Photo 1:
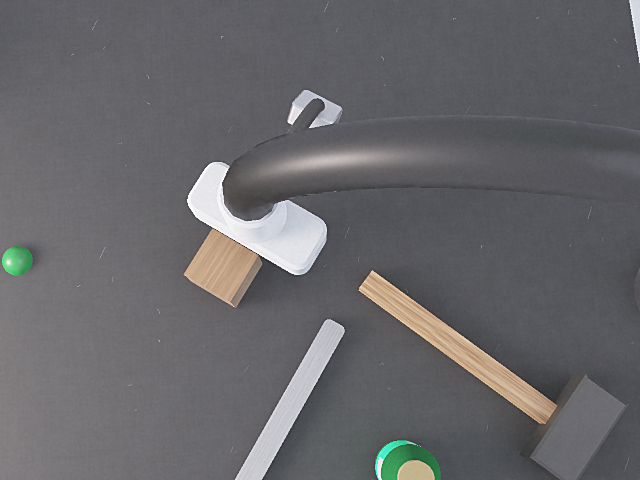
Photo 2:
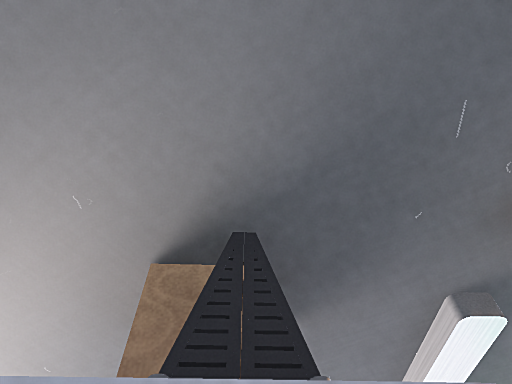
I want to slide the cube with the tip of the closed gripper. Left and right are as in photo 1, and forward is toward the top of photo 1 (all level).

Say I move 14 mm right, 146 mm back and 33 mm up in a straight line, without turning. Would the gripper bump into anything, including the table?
Yes.
